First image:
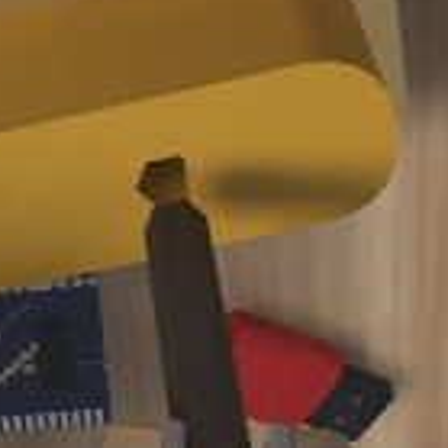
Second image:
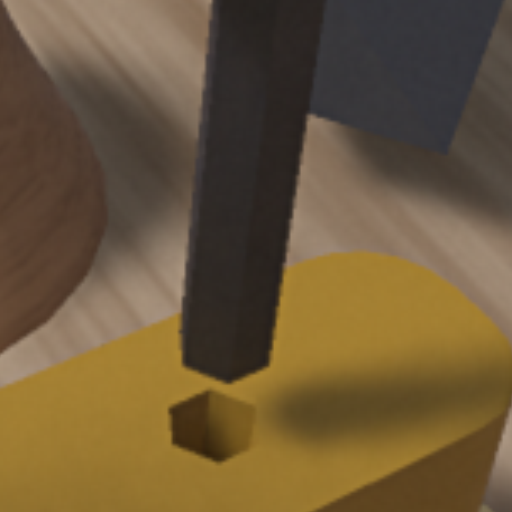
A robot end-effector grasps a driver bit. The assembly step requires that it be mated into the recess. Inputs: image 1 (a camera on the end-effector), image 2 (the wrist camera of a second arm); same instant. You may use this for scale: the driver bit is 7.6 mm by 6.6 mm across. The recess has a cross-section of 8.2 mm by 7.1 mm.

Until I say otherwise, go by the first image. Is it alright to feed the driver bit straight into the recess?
Yes. It's lined up and straight, so push it straight in.
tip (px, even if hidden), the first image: [174, 221]
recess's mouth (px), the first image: [168, 182]
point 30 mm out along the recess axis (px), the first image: [194, 348]
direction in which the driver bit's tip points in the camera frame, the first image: [-0.03, -0.63, 0.77]
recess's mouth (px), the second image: [214, 425]
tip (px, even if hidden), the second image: [223, 353]
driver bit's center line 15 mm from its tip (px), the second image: [242, 199]
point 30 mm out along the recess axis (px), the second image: [251, 118]
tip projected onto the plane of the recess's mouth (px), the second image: [214, 425]
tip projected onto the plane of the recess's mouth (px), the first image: [168, 181]
